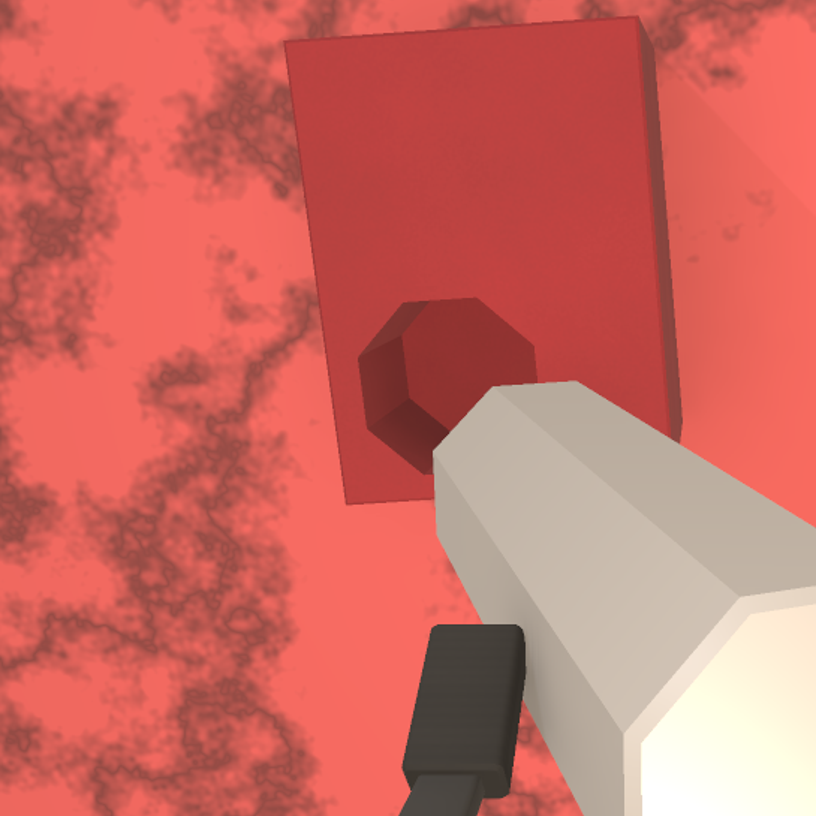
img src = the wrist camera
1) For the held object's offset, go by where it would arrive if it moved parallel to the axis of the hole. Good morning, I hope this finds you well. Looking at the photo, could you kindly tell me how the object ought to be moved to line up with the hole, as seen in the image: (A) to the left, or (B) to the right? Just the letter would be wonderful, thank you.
A

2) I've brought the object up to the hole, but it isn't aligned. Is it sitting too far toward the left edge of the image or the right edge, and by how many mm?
The right edge, 23.2 mm

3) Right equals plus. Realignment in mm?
-23.2 mm

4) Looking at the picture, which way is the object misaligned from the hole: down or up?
Down

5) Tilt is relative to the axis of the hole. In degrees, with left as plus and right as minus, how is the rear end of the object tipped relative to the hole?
-22.1°
